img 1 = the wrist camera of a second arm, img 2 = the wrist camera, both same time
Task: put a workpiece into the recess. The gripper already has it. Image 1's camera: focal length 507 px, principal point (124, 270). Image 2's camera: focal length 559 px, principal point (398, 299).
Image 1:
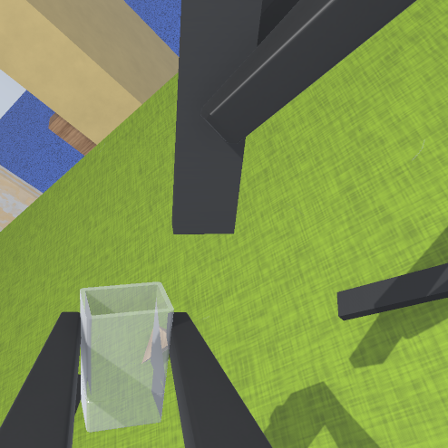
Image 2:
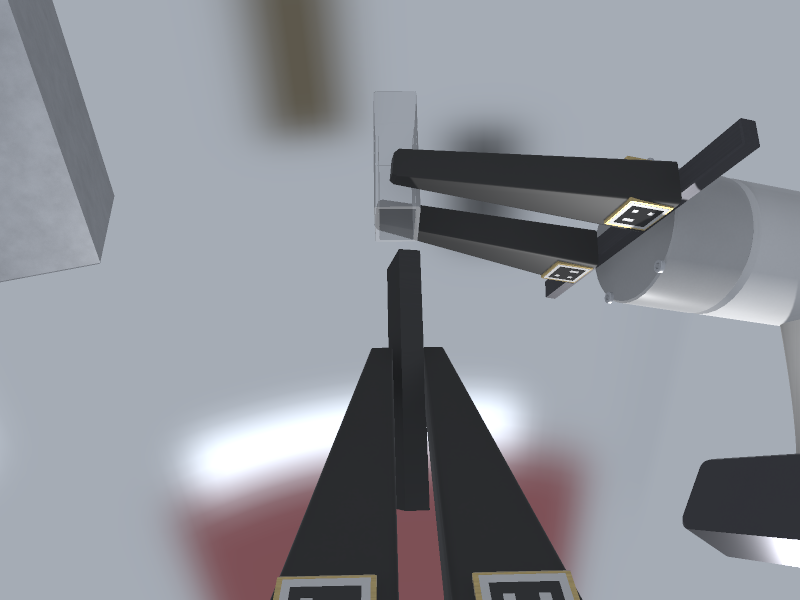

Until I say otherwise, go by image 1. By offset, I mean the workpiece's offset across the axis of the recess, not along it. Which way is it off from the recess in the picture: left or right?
Right

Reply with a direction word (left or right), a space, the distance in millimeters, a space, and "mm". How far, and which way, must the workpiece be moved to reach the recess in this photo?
left 21 mm

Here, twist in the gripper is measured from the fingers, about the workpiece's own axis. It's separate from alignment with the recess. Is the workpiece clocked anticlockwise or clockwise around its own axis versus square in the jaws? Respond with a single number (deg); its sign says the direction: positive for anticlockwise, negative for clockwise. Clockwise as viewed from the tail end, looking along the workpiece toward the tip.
-12

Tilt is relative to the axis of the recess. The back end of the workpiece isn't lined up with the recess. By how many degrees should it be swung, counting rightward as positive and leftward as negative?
+3°

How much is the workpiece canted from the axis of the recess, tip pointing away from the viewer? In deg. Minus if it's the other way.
1

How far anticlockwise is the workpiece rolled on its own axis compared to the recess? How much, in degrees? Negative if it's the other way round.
-12

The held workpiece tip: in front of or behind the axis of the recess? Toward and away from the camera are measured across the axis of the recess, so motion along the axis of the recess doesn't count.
behind
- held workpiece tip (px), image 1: (202, 228)
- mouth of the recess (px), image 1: (125, 299)
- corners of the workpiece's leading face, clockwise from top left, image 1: (171, 223), (230, 223), (234, 234), (173, 234)
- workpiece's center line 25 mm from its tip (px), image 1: (208, 147)
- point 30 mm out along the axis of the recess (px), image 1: (130, 213)
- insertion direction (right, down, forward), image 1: [-0.04, 0.84, 0.54]
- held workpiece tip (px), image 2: (402, 259)
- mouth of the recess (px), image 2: (396, 225)
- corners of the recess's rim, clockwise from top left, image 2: (378, 209), (415, 208), (413, 239), (379, 240)
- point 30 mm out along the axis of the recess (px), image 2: (398, 300)
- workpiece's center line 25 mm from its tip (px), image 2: (404, 335)
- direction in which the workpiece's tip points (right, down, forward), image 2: [-0.02, -0.95, 0.30]
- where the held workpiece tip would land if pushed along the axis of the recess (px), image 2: (401, 194)
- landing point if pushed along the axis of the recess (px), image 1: (193, 295)
